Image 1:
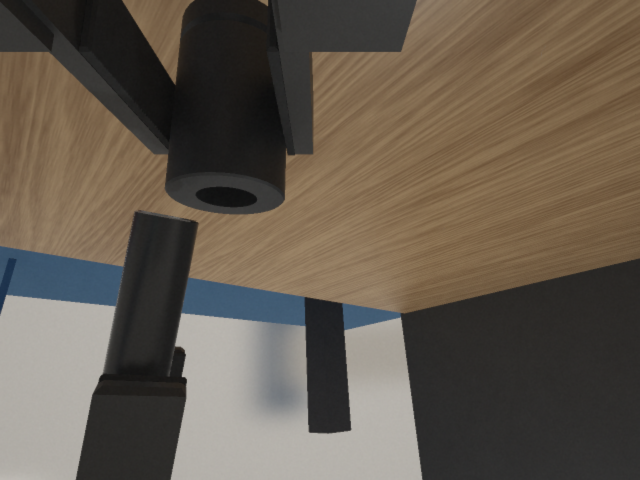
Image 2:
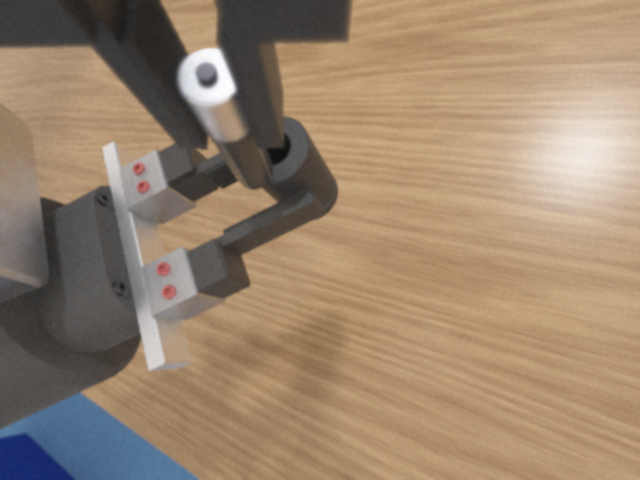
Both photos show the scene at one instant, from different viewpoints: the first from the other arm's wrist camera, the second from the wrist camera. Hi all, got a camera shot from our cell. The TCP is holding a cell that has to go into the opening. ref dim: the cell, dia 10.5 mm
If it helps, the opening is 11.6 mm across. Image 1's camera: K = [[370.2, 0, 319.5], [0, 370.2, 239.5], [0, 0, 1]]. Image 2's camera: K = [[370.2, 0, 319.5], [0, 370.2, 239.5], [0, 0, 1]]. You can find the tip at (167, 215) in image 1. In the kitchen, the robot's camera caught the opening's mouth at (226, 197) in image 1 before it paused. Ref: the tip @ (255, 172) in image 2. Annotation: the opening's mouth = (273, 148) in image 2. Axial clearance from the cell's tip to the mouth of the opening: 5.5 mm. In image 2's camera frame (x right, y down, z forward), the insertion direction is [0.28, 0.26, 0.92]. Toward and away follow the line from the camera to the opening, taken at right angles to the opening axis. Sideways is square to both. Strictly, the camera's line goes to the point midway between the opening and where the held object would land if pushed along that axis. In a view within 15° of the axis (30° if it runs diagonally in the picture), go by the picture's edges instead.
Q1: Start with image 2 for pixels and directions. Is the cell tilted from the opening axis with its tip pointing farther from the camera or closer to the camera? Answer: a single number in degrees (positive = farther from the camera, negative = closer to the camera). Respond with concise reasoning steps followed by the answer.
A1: If it were straight, the cell would be seen about 37° from end-on
It's seen about 23° from end-on
Its tail end leans 37 - 23 = 14° closer to the camera, so its tip points farther from the camera
So: 14

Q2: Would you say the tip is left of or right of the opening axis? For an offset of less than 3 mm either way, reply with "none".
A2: left

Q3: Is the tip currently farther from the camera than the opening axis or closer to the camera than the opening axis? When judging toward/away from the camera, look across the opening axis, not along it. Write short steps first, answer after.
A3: Image 2: tip at (255, 172), opening at (273, 148)
Image 1: tip at (167, 215), opening at (226, 197)
Let g be the gap along the axis, d the offset away from image 2's camera, and s the offset to the right in image 2
s ≈ -8.6 mm
In image 2 it looks -1.8 mm out along the axis: 0.61 g + 0.79 d + 0.05 s = -1.8
In image 1 it looks 3.9 mm out along the axis: 0.94 g - 0.18 d + 0.28 s = 3.9
Solving: g = 5.6 mm, d = -6.0 mm
So: closer
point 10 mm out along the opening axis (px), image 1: (223, 248)
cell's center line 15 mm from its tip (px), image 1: (151, 300)
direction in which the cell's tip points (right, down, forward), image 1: [0.19, -0.98, 0.01]
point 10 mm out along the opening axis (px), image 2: (258, 130)
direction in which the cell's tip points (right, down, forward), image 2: [0.00, 0.18, 0.98]
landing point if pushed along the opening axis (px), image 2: (263, 180)
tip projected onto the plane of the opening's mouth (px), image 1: (170, 185)

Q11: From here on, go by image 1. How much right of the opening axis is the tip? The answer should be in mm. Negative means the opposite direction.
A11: -9.9

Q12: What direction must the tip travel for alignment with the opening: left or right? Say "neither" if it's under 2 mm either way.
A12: right
